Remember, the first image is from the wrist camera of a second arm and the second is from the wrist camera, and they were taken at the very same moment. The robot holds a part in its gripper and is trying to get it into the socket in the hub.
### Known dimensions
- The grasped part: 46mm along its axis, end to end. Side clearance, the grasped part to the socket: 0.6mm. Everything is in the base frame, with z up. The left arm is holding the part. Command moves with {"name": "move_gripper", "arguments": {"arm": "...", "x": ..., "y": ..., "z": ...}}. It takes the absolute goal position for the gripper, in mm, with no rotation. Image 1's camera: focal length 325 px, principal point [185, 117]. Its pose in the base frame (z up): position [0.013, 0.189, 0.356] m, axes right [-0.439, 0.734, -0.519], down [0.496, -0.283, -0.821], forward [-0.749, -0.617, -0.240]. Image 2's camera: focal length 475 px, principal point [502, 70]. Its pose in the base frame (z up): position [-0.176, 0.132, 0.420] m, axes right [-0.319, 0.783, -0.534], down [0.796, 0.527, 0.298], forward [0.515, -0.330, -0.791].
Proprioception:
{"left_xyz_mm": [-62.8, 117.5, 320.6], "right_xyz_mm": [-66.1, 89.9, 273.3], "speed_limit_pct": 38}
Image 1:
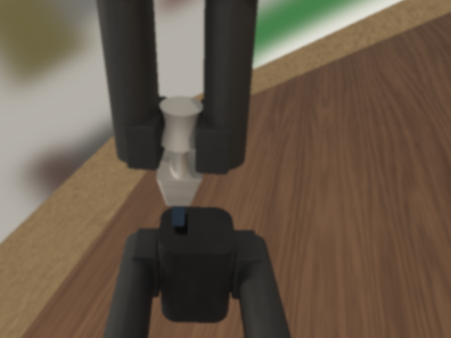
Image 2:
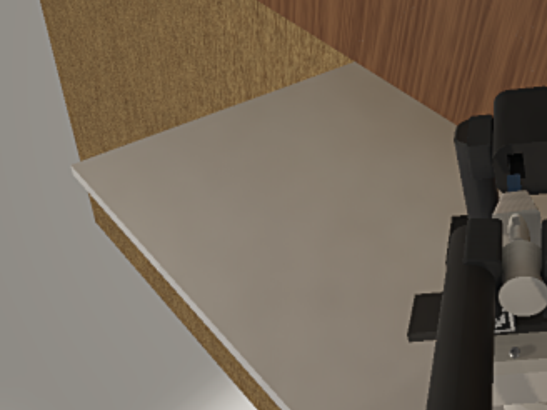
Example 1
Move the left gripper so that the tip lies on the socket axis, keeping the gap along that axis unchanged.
{"name": "move_gripper", "arguments": {"arm": "left", "x": -66.0, "y": 117.0, "z": 320.5}}
